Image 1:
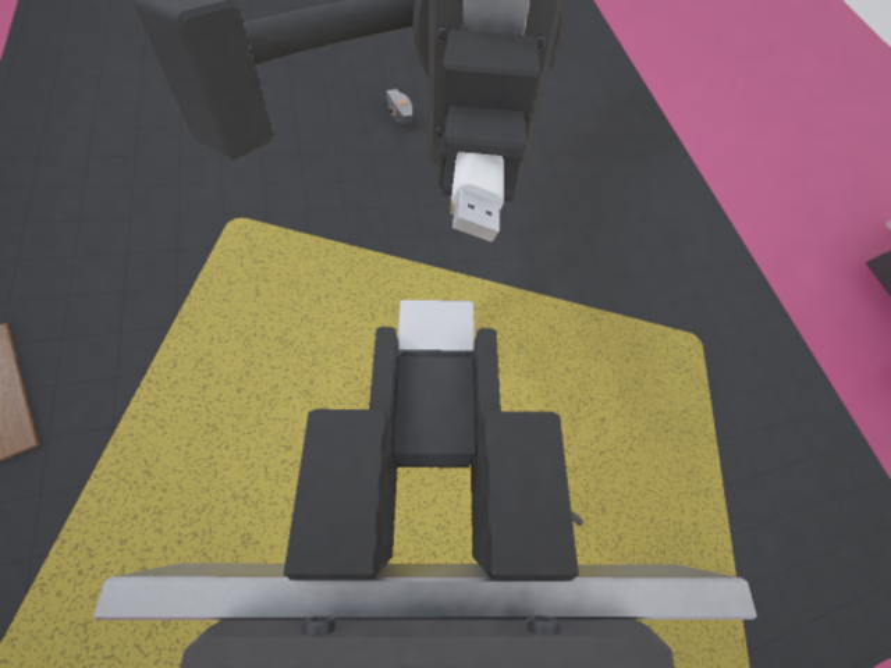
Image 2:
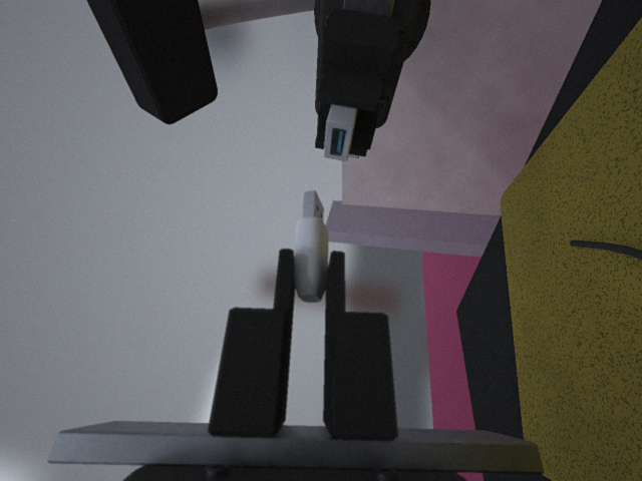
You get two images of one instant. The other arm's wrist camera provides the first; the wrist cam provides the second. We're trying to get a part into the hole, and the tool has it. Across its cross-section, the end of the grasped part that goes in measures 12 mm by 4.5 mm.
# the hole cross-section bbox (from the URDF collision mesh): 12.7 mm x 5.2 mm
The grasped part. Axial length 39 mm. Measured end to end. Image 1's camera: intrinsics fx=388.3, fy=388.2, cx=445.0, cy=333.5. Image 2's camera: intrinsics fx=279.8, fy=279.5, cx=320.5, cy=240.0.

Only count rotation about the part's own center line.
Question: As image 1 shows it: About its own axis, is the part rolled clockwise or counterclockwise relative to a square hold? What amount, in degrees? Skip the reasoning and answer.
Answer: clockwise, 18 deg
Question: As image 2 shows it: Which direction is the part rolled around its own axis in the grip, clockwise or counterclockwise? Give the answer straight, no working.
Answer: counterclockwise
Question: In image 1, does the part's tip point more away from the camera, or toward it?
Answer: toward
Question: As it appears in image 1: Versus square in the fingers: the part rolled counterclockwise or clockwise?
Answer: clockwise
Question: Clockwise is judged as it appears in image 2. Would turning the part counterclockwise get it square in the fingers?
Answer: no
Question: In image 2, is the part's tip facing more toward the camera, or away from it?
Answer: away
